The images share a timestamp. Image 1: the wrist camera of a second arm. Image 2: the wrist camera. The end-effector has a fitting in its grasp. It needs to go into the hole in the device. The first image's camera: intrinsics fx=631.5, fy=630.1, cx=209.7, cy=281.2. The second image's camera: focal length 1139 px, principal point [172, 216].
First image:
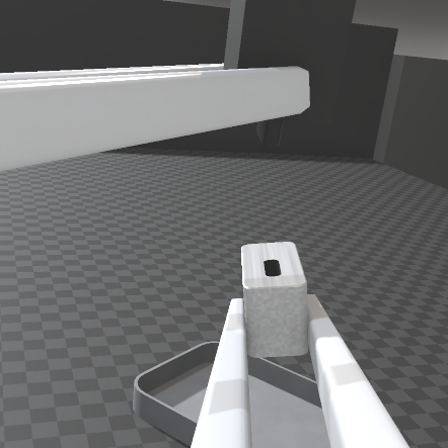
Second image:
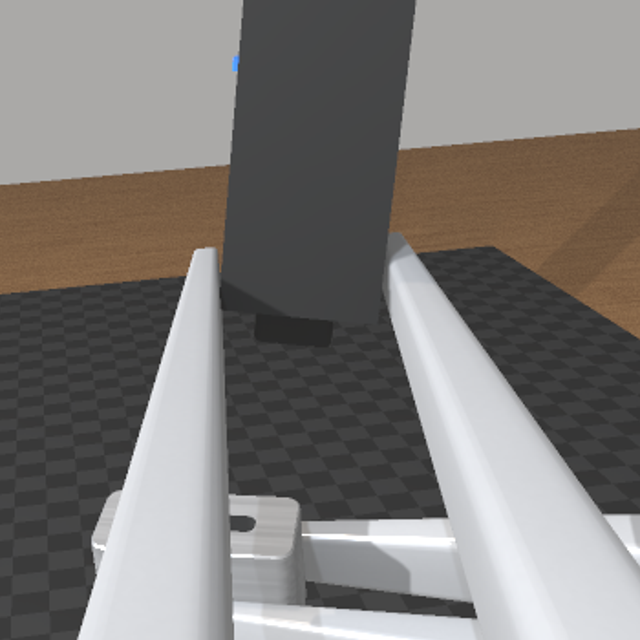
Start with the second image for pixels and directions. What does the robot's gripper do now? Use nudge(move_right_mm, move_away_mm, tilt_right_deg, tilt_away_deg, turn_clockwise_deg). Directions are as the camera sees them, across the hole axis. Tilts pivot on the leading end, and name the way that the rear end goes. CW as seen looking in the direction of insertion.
nudge(-11.8, 2.7, -9, -9, 6)
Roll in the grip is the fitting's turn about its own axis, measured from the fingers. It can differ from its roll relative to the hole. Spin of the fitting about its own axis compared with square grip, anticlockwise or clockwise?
clockwise
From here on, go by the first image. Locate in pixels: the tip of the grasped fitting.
[267, 138]
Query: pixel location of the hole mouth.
[272, 267]
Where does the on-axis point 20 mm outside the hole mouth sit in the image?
[268, 177]
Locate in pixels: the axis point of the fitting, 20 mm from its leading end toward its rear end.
[285, 22]
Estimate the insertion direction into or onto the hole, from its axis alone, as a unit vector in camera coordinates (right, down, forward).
[0.08, 0.93, 0.37]
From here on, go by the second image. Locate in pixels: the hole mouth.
[218, 522]
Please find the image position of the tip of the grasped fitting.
[292, 340]
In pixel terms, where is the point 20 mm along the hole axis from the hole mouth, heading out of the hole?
[206, 401]
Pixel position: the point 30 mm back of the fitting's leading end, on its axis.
[315, 107]
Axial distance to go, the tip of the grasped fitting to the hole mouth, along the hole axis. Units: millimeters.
29.9 mm
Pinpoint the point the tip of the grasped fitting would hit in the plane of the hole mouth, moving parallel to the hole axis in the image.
[304, 529]
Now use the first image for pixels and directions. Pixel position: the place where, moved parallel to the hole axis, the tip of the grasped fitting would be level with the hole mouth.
[273, 289]
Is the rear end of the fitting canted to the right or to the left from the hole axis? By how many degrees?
right, 11°
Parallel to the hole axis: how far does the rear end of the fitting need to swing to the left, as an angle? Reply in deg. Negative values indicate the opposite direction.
11
